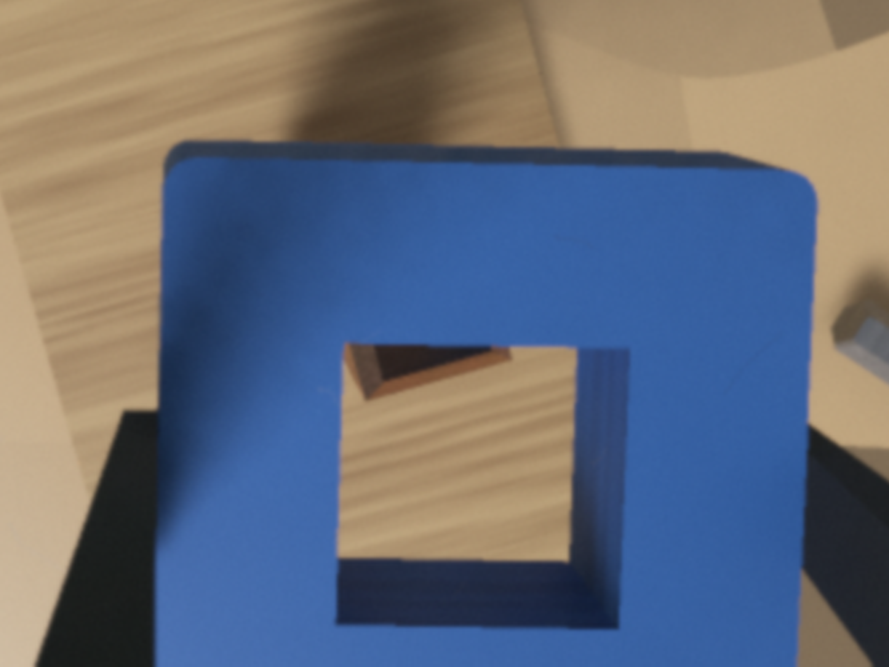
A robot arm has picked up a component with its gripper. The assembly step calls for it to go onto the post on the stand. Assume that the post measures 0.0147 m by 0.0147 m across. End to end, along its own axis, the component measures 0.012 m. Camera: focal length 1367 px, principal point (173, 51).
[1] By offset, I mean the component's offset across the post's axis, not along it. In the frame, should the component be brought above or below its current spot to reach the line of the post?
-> Above
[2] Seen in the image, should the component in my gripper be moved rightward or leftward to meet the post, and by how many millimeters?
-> Rightward, 0.7 mm
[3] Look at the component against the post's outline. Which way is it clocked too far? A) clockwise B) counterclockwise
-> A
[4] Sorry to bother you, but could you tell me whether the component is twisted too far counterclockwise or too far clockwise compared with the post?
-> Clockwise
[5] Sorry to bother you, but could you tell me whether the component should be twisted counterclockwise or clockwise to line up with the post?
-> Counterclockwise
